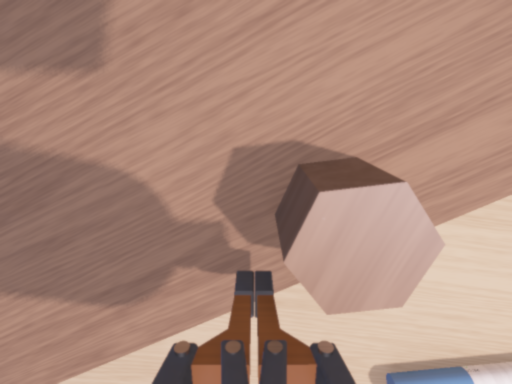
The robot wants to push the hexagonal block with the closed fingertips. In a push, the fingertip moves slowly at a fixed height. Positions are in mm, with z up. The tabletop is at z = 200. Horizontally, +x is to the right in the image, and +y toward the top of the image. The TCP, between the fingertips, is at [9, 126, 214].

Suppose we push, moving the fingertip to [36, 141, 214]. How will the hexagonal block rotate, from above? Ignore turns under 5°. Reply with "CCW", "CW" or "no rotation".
CCW

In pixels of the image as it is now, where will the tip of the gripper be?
[316, 253]

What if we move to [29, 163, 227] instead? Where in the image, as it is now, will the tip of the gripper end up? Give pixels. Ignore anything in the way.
[308, 216]

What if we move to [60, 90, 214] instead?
[357, 345]

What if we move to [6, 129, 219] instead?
[246, 282]

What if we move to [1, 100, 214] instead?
[236, 328]
